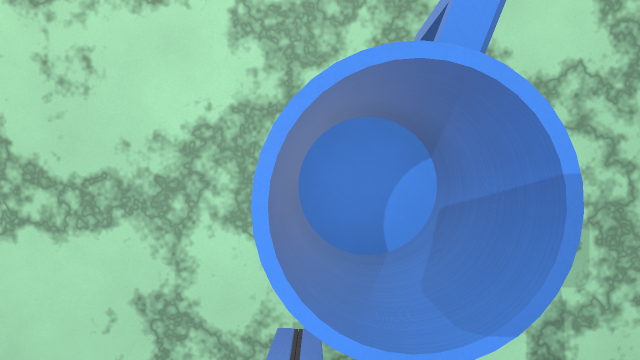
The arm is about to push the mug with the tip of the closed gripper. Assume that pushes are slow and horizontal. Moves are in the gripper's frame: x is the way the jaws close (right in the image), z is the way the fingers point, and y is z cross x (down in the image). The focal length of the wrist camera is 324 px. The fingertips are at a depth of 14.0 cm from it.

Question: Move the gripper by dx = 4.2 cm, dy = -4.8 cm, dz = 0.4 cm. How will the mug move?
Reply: It slides, and turns counterclockwise by about 20° (seen from above).

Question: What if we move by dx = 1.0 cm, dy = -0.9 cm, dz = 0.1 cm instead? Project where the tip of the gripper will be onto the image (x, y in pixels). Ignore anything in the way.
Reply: [321, 329]
